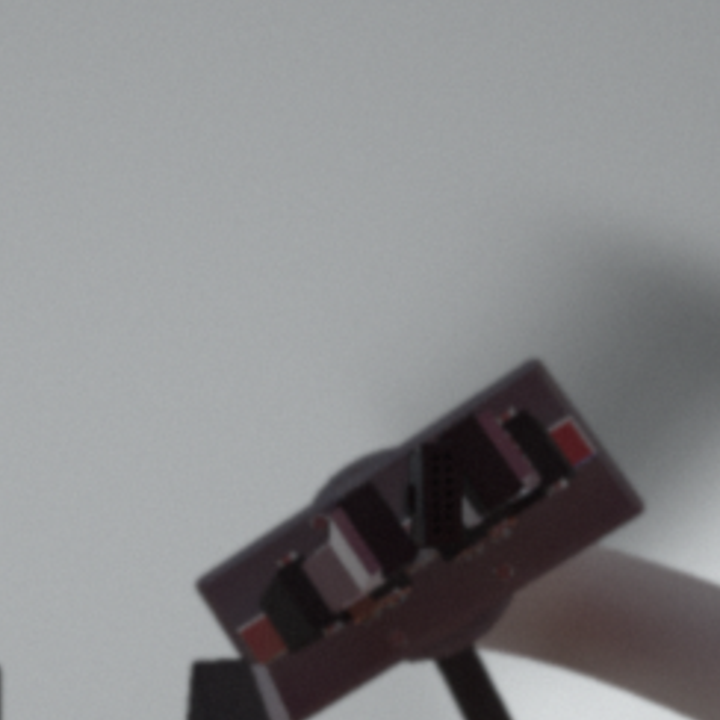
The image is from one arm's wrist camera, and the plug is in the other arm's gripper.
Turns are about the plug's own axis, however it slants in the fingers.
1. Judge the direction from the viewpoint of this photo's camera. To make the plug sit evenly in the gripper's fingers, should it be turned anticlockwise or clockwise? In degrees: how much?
31.4° anticlockwise
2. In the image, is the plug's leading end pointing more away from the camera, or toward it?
toward
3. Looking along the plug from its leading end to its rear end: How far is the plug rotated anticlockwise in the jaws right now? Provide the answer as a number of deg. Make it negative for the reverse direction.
-31.4
